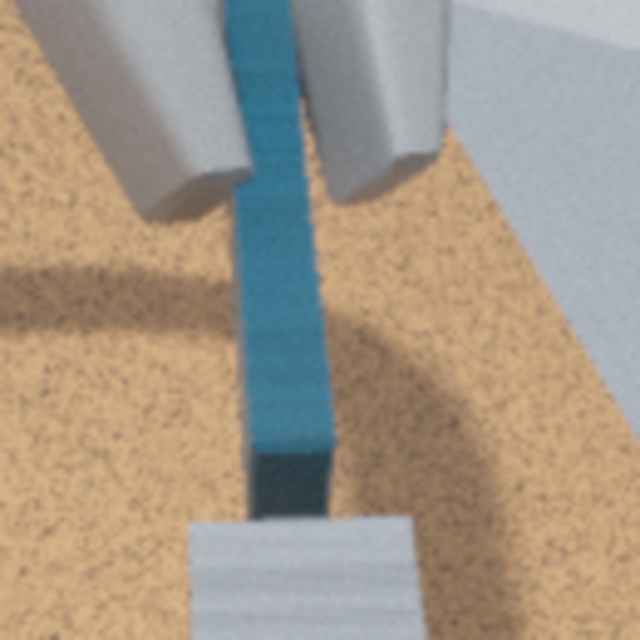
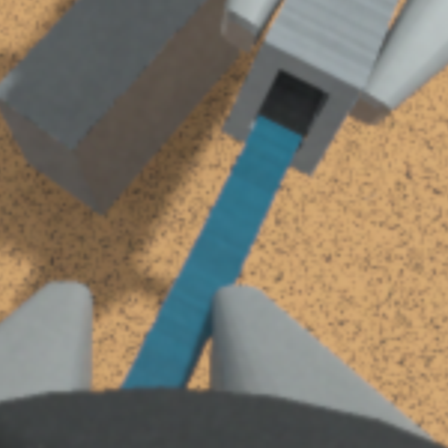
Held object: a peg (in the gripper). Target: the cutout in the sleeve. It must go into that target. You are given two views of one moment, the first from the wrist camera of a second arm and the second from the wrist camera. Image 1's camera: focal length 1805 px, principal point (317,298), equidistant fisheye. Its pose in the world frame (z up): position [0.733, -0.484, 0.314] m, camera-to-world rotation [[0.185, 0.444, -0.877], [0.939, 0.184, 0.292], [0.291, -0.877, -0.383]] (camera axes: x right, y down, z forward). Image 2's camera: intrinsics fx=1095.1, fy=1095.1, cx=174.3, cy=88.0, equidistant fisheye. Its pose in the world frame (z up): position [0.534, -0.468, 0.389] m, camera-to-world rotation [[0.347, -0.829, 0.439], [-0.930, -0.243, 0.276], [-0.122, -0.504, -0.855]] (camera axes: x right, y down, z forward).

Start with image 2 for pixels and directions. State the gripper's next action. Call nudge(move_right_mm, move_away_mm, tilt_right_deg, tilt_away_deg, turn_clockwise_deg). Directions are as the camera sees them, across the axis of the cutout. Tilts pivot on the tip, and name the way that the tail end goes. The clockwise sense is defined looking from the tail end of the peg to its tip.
nudge(0.5, 0.6, 0, 0, 0)
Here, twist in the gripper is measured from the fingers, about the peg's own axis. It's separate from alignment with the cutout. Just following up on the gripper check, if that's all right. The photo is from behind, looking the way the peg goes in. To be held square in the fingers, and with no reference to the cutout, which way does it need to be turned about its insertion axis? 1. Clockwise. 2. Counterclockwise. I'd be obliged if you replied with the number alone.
2
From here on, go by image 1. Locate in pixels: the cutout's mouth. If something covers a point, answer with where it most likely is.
(293,601)
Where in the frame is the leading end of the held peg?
(290,495)
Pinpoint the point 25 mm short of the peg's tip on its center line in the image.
(273,288)
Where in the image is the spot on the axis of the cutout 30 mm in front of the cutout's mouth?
(271,335)
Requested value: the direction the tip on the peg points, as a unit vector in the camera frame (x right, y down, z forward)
[0.07, 0.72, -0.69]
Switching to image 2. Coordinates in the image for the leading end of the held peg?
(267,150)
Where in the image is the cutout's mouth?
(288,111)
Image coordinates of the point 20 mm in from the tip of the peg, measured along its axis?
(223,241)
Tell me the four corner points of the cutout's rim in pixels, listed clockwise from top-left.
(279,68), (331,94), (297,153), (249,128)
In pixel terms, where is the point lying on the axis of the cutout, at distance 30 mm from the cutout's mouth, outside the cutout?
(226,243)
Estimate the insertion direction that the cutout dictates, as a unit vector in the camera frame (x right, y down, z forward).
[0.37, -0.61, 0.70]
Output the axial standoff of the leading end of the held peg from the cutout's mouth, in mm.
10.5
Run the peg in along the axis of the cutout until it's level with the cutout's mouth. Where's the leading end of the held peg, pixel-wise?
(287,108)
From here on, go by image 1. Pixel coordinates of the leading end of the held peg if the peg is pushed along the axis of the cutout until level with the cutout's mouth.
(299,596)
